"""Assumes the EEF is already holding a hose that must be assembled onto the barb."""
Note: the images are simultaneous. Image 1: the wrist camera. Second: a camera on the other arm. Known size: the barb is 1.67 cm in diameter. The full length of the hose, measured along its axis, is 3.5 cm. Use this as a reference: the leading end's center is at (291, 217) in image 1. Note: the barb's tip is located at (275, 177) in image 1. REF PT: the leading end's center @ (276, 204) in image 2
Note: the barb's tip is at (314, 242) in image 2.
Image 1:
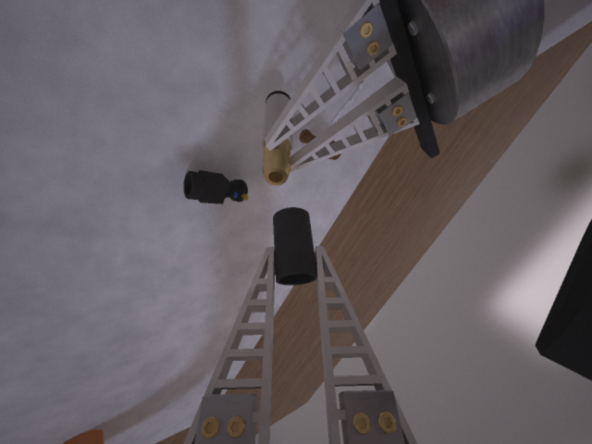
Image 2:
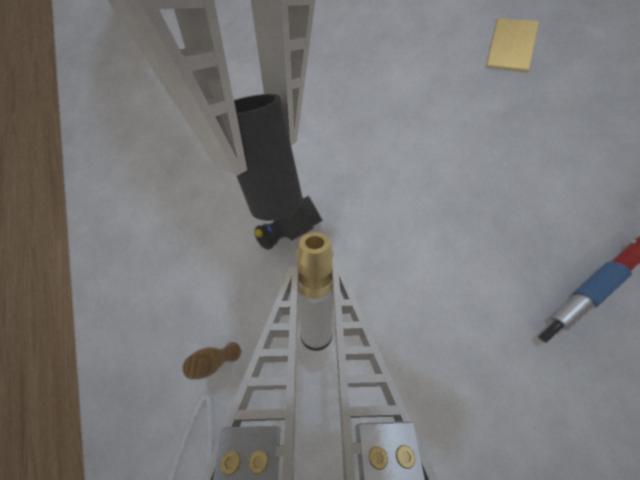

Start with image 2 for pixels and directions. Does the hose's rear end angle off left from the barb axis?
Yes

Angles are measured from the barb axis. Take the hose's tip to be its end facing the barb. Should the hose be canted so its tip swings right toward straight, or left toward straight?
Left

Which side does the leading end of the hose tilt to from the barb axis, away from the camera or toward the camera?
Toward
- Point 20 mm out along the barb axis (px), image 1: (274, 204)
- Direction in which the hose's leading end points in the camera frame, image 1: [-0.09, -0.87, 0.49]
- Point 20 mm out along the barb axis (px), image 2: (314, 203)
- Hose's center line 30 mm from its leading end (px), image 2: (251, 120)
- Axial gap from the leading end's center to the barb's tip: 19.7 mm
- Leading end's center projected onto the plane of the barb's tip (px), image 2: (282, 243)
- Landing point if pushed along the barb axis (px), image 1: (290, 191)

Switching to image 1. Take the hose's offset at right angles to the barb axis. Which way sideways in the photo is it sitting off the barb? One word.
right
